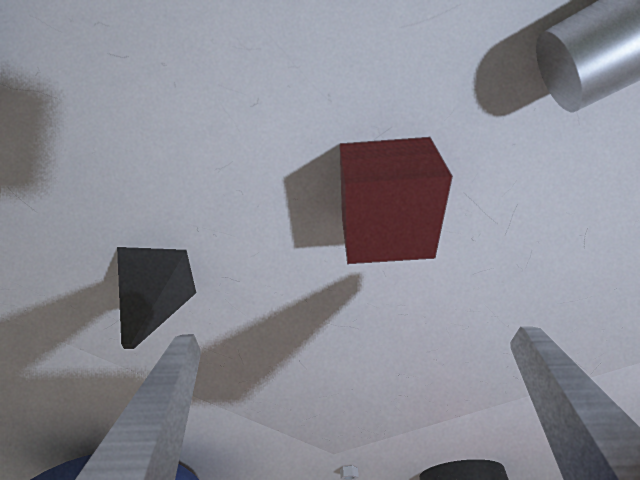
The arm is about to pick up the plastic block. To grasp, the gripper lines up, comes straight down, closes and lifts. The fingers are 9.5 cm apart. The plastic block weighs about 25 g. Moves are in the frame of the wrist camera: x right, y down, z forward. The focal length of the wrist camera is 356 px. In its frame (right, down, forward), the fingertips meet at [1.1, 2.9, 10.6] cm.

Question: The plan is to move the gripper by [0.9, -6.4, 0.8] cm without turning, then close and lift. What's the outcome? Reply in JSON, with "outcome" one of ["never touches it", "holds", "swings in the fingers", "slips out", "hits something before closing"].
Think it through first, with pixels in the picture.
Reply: Open fingertips: [235, 134] and [530, 130]
Their height above the table: 0.7 cm
Way in: clear.
The fingers overlap it by 1.8 cm from their tips.
They meet a corner or a slope.
That's too steep for friction to hold.
Answer: {"outcome": "slips out"}

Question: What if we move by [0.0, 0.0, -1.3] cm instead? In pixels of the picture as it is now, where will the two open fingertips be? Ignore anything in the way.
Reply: [179, 356] and [542, 347]

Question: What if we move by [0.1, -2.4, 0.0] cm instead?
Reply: [201, 260] and [519, 254]

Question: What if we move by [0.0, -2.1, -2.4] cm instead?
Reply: [160, 279] and [572, 271]
